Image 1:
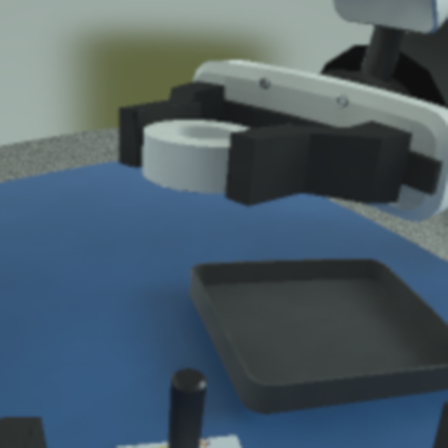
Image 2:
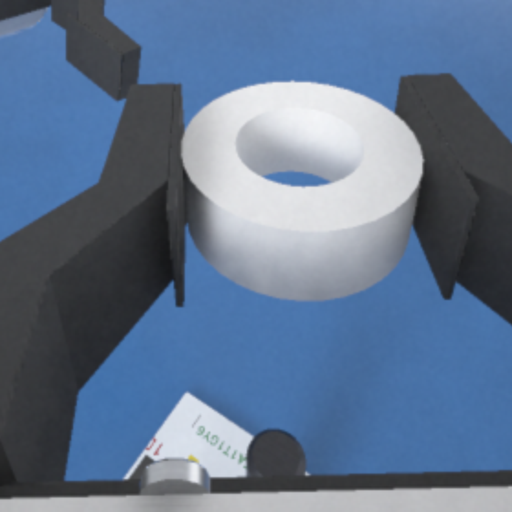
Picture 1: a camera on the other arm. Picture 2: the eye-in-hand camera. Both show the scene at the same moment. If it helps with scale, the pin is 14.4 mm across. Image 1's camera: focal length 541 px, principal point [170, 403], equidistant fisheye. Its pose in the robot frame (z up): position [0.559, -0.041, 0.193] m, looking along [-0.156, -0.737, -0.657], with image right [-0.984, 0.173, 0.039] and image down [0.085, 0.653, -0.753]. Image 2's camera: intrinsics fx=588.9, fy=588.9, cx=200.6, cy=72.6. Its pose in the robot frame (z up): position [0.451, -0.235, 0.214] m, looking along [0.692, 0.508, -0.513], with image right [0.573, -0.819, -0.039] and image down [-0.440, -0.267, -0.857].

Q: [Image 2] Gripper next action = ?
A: It's lined up and straight, so push it straight on.
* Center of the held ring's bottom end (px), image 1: [201, 174]
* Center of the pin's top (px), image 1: [189, 376]
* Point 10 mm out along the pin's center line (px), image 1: [190, 356]
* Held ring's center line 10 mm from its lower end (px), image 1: [204, 144]
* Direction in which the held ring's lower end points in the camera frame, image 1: [-0.04, 0.75, 0.66]
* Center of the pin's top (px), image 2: [276, 455]
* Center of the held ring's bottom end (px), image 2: [294, 209]
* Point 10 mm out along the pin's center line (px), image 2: [277, 433]
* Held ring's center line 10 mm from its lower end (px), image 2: [297, 164]
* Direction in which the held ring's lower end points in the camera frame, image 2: [0.04, 0.86, 0.51]
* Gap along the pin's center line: 80.3 mm
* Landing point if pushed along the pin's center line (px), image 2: [280, 457]
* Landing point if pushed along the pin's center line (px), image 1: [187, 375]
